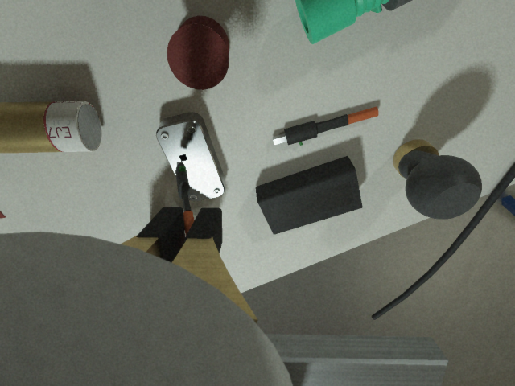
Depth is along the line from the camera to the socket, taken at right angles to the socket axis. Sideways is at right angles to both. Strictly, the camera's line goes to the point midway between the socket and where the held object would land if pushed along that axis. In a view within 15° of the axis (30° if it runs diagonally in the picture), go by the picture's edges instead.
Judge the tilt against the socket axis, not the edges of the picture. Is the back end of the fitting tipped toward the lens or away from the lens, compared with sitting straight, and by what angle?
Toward the lens, 6.4°
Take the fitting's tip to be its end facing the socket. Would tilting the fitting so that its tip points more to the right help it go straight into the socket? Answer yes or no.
yes
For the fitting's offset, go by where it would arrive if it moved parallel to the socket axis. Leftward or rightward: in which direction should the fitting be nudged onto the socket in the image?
Rightward
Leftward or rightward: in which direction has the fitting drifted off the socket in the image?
Leftward
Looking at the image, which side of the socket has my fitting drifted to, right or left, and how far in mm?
Left, 1.0 mm
